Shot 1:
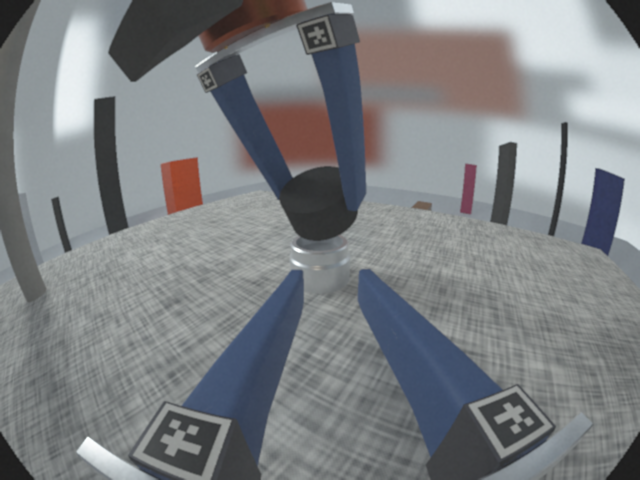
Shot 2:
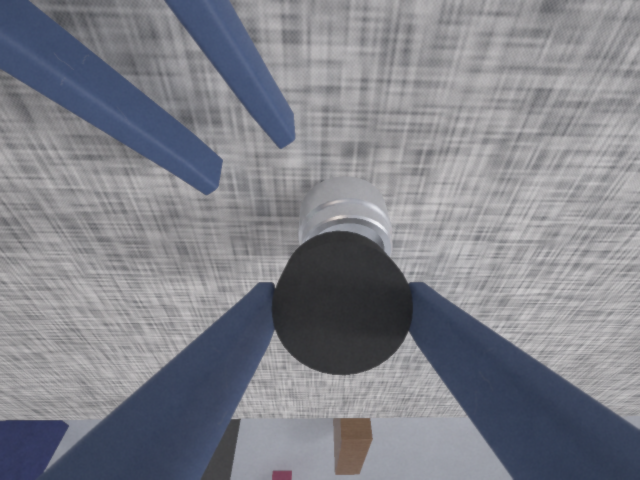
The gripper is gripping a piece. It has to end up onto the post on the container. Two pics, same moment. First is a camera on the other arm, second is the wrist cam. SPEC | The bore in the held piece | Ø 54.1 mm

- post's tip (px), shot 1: [319, 241]
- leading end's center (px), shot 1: [324, 214]
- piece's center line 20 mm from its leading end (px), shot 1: [318, 197]
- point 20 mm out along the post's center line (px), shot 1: [319, 220]
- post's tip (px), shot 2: [346, 253]
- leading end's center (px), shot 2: [339, 287]
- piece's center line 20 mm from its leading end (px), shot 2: [341, 301]
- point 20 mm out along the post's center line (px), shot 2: [349, 279]
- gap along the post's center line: 25.6 mm
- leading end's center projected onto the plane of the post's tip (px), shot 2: [336, 253]
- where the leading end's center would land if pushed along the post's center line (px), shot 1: [324, 242]
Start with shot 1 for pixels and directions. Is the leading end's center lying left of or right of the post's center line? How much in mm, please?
4.8 mm right
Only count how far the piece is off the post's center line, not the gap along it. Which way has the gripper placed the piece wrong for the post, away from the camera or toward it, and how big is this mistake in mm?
Toward the camera, 3.0 mm.
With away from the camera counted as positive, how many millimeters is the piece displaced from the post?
-3.0 mm
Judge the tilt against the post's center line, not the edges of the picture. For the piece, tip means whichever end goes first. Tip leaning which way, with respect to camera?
Away from the camera.
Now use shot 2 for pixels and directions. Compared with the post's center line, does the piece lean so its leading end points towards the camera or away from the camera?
away
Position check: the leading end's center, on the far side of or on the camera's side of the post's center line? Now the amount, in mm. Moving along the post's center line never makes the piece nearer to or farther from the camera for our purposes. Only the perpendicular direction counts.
0.6 mm to the camera's side
